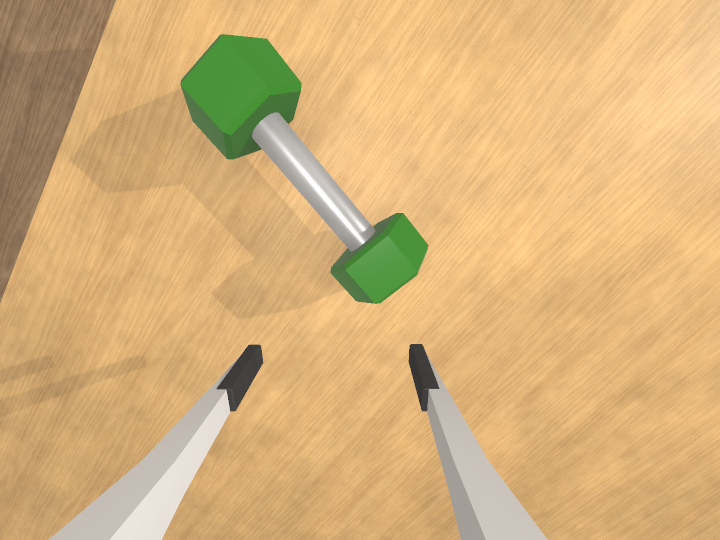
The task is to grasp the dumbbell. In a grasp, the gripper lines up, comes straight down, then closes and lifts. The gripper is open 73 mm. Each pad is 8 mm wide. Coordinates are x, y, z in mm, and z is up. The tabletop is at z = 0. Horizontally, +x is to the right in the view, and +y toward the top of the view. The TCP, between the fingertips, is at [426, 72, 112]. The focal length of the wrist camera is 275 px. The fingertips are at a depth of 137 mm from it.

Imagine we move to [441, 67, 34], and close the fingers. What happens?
It slips out of the fingers as they lift.

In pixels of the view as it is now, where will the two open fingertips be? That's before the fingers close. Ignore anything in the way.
[317, 301] and [411, 301]

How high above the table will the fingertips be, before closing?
34 mm

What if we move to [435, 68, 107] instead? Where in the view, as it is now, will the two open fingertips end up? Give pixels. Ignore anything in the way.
[284, 356] and [425, 355]

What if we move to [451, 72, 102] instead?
[316, 343] and [453, 343]

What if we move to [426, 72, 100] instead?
[270, 341] and [405, 340]

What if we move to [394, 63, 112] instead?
[201, 368] and [344, 368]
